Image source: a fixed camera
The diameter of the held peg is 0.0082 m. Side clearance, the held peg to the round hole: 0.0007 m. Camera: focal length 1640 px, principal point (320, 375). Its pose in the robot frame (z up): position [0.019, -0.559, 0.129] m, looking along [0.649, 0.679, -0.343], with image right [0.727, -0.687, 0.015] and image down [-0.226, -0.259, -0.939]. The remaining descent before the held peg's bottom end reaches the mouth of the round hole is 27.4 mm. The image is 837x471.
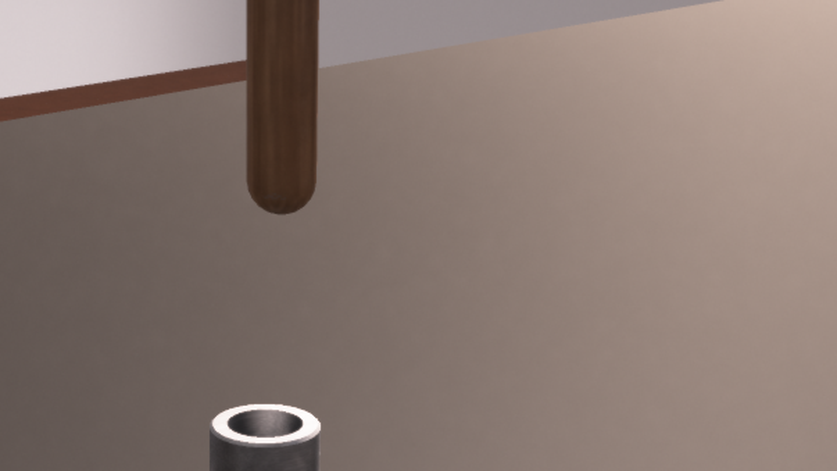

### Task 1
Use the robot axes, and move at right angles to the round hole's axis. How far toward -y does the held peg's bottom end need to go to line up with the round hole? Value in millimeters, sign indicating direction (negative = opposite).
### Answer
-3

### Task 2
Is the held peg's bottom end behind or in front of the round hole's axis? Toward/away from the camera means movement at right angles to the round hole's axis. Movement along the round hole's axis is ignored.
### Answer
in front

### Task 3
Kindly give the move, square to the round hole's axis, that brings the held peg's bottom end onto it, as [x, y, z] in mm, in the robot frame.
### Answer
[0.1, 2.9, 0.0]

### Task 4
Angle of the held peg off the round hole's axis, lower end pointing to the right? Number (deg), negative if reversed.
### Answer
0

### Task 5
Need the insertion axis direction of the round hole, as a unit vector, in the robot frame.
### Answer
[0.00, 0.00, -1.00]
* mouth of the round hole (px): (265, 423)
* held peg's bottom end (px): (281, 213)
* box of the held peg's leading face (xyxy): [265, 209, 297, 217]
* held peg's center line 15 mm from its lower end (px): (282, 85)
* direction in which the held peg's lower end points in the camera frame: [-0.01, 0.94, 0.34]
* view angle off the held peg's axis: 76 degrees
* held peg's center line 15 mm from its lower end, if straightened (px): (282, 85)
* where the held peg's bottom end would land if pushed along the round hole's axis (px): (279, 429)
